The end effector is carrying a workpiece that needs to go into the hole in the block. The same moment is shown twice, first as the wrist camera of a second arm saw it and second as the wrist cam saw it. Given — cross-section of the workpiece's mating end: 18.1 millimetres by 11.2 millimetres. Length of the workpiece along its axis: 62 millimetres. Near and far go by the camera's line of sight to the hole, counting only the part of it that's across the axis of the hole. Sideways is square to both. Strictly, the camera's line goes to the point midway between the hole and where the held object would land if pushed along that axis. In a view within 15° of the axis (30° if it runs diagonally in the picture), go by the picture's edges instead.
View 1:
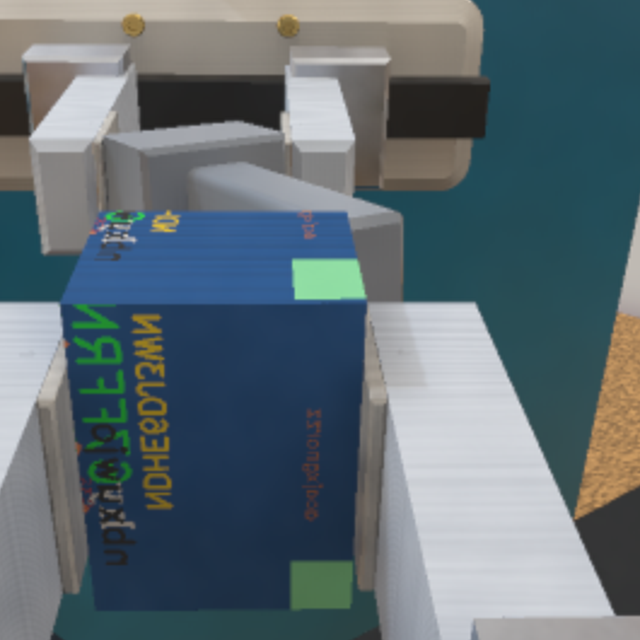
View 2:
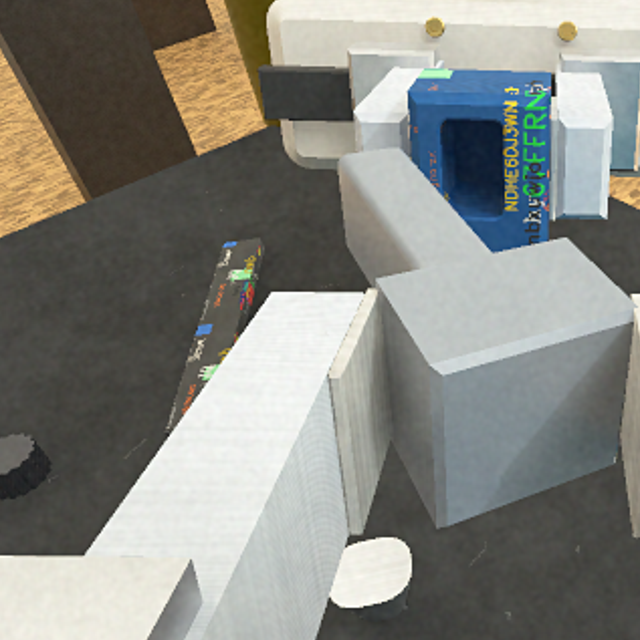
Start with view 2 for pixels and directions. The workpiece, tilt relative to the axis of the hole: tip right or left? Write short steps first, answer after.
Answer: Tip at [372, 197]
50 mm back along its center line: [497, 367]
If it were straight, that would be at [284, 344]
The difference has a component of 204.8 px right
At about 8.46 px/mm, that's 204.8 / 8.46 = 24.2 mm
Its rear end leans asin(24.2 / 50) = 29° that way, so its tip points left
=> Left
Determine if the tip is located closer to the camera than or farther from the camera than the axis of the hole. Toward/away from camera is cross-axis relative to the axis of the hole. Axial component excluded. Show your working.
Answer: View 2: tip at [372, 197], hole at [472, 170]
View 1: tip at [371, 288], hole at [239, 321]
Let g be the gap along the axis, d the offset away from view 2's camera, and s the offset to the right in view 2
s ≈ -13.8 mm
In view 2 it looks 9.3 mm out along the axis: 0.31 g + 0.94 d + 0.14 s = 9.3
In view 1 it looks 4.8 mm out along the axis: 0.47 g - 0.78 d - 0.43 s = 4.8
Solving: g = 11.3 mm, d = 8.2 mm
=> Farther
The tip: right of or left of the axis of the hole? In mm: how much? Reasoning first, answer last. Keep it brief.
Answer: Tip at [372, 197], hole at [472, 170]
Gap along the axis ≈ 11.4 mm
Pushed straight in, it lands at [385, 176]
Its miss has a component of 77.6 px left
Scale that way ≈ 5.61 px/mm
Offset = 77.6 / 5.61 = 13.8 mm
=> 13.8 mm left
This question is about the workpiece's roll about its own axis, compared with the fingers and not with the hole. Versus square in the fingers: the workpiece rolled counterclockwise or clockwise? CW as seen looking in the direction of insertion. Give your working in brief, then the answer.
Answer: Across its tip, its midline runs from [347, 201] to [397, 193]
Square in the fingers, that would run from [347, 202] to [397, 192]
So it's rolled about 2° clockwise
=> Clockwise
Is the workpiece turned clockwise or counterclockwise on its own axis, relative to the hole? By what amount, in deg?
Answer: 0 degrees
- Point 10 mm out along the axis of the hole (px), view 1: [241, 282]
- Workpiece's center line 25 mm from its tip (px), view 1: [274, 244]
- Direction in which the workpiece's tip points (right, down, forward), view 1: [0.50, 0.29, -0.82]
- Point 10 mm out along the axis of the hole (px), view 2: [467, 188]
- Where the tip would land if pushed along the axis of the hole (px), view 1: [382, 332]
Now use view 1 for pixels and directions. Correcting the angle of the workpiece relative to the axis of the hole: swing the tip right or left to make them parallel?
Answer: Left
